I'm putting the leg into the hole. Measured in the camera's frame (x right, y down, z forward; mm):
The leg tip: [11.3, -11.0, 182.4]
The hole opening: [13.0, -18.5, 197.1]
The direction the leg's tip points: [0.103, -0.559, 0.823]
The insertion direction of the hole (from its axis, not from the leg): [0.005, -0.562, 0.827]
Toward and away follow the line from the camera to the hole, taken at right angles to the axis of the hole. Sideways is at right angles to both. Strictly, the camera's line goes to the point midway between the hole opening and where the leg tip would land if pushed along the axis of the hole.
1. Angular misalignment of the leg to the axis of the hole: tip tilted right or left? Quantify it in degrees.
Right, 5.6°
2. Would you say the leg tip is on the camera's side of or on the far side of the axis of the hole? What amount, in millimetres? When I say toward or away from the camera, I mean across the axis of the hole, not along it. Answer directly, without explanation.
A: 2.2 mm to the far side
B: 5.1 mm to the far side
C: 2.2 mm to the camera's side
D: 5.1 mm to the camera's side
C
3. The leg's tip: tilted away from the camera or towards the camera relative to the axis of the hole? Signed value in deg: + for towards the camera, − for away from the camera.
-0.7
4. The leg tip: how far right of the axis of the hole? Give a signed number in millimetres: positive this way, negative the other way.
-1.3
